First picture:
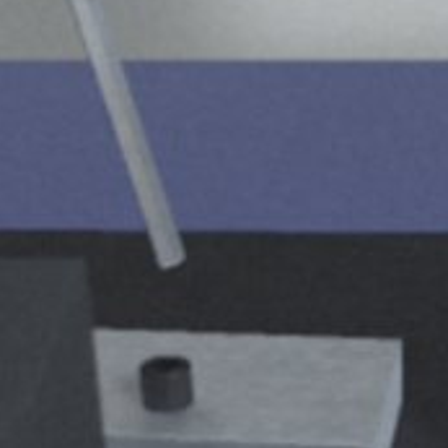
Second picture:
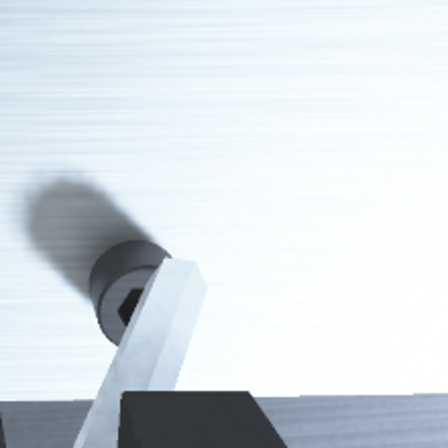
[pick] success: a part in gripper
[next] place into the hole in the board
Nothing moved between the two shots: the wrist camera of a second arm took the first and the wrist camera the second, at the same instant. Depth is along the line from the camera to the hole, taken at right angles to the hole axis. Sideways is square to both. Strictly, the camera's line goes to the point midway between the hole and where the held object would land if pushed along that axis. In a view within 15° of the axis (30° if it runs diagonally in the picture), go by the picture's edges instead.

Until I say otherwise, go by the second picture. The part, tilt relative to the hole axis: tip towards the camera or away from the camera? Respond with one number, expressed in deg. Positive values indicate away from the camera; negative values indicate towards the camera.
12

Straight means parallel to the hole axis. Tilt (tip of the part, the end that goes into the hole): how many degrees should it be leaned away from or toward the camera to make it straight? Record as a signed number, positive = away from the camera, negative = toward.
-12°

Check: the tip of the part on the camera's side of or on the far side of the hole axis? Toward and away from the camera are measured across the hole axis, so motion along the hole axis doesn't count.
camera's side

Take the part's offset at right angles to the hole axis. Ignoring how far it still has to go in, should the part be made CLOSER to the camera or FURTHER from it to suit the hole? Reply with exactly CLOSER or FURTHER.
FURTHER

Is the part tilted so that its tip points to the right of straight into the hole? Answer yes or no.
yes

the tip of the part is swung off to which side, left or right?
right

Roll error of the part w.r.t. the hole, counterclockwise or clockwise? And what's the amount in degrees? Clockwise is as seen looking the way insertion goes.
1° clockwise

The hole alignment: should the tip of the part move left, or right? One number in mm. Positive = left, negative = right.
4

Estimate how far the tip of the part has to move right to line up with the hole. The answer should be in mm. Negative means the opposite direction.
-4
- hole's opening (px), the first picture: (165, 364)
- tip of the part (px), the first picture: (172, 262)
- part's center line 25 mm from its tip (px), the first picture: (134, 149)
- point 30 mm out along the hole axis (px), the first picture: (154, 227)
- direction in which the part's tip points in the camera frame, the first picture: [0.28, 0.93, 0.23]
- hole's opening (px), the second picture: (144, 310)
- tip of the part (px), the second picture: (178, 283)
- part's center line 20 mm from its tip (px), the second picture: (154, 344)
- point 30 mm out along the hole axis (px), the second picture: (190, 429)
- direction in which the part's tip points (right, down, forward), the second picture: [0.25, -0.36, 0.90]
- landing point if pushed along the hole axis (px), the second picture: (150, 221)
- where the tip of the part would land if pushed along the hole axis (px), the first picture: (178, 343)

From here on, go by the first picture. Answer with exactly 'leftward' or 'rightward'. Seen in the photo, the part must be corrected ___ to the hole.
leftward
